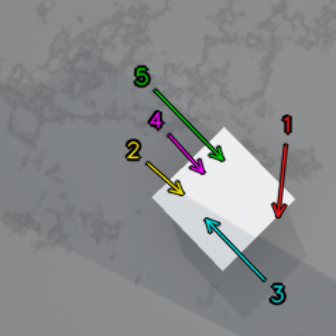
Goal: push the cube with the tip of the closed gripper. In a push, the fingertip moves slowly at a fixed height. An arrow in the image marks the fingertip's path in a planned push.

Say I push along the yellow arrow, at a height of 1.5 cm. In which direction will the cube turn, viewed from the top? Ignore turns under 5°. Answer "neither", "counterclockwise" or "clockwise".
counterclockwise
